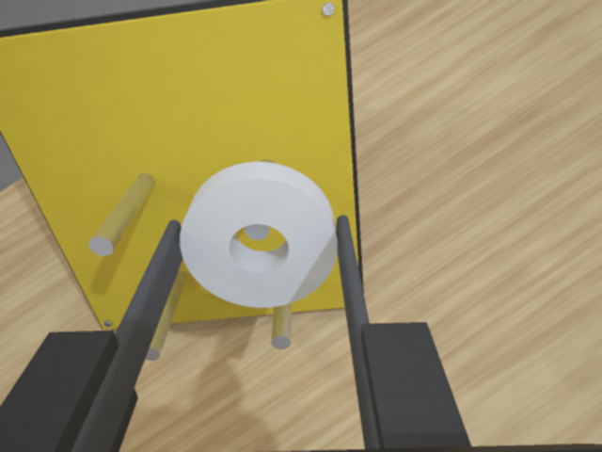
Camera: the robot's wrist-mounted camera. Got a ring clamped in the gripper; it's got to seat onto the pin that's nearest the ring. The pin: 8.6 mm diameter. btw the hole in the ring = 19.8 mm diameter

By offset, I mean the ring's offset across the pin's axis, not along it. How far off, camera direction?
0.9 mm too close to the camera.

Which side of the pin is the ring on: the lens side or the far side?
the lens side

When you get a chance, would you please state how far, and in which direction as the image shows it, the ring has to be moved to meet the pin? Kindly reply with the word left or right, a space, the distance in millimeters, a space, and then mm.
left 1.5 mm

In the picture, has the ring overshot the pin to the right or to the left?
It has overshot to the right.
